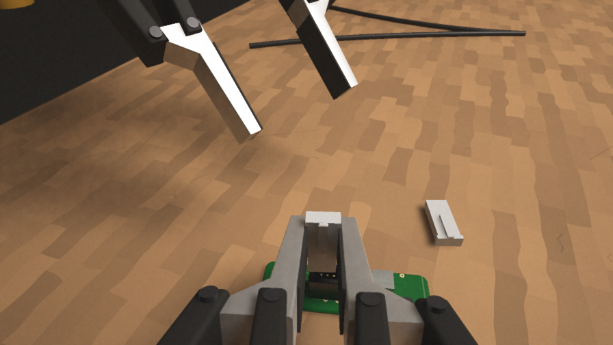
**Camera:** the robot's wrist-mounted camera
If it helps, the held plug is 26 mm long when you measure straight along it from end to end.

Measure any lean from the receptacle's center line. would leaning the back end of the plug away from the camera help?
no
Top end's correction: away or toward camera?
toward
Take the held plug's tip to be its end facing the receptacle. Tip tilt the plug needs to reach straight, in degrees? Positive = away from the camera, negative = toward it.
+2°
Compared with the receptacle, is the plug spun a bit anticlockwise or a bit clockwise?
anticlockwise
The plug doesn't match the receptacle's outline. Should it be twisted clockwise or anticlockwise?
clockwise
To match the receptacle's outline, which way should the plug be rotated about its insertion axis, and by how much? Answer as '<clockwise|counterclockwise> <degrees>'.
clockwise 4
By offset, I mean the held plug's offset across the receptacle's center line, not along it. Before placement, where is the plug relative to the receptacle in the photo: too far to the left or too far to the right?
It's too far to the left.
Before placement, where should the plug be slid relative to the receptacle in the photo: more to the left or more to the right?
It should be slid more to the right.
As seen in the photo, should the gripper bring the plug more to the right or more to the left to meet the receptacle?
It should bring it more to the right.
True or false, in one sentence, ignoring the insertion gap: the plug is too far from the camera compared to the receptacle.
False, it is not too far from the camera.
